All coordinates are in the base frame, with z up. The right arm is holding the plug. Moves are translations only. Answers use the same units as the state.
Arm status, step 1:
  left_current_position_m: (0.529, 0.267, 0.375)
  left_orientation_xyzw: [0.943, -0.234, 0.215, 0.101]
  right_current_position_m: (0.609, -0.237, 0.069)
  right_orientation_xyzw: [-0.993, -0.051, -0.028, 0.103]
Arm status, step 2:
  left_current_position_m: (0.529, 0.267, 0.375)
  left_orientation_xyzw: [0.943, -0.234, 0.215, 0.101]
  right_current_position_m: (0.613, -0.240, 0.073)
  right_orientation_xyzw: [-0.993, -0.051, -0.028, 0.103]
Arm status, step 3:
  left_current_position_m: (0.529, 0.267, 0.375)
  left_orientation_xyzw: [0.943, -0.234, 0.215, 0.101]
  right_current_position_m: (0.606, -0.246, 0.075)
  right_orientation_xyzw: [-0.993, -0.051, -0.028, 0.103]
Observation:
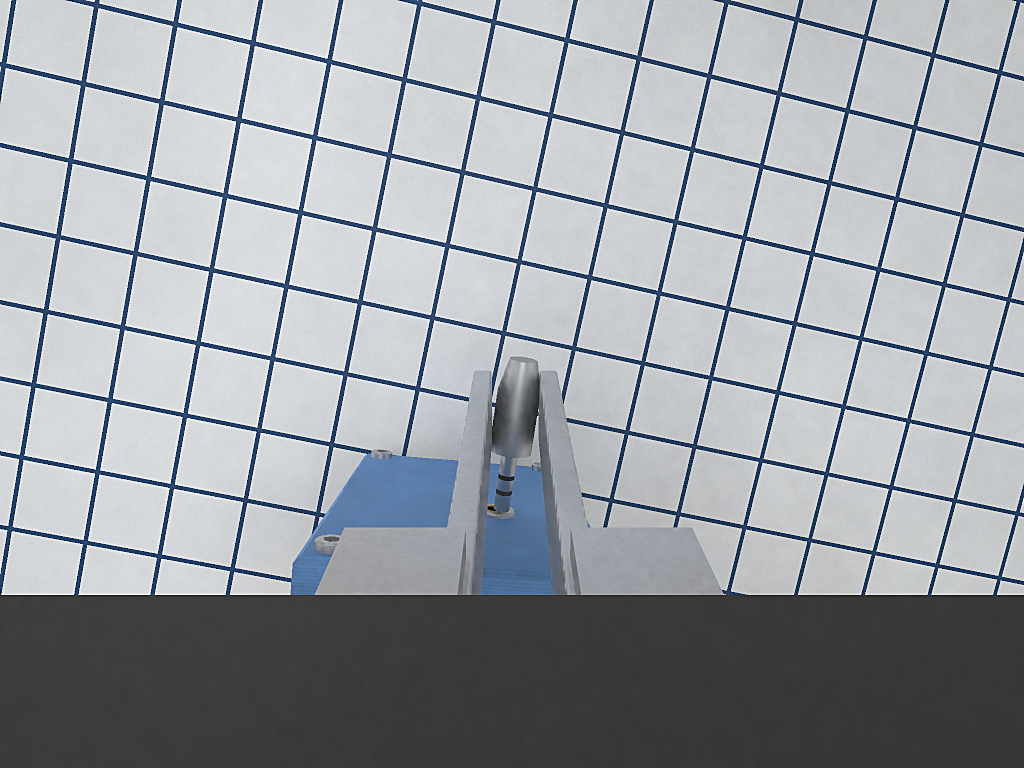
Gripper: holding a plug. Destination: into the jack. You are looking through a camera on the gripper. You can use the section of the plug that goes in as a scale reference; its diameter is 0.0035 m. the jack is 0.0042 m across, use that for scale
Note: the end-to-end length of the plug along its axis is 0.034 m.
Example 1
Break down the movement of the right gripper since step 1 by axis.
(-0.003, -0.009, 0.006)
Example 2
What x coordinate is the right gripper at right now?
0.606
